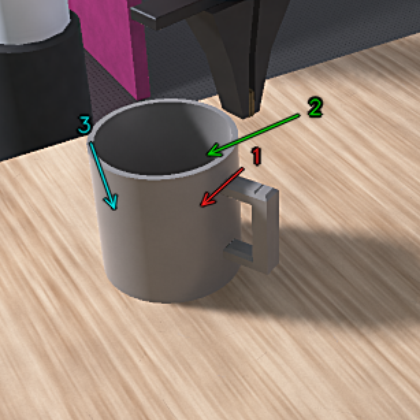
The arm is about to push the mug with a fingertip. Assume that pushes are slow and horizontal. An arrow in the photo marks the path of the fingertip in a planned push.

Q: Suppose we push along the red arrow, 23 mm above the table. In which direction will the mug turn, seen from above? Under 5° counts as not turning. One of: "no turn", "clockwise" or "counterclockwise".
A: no turn
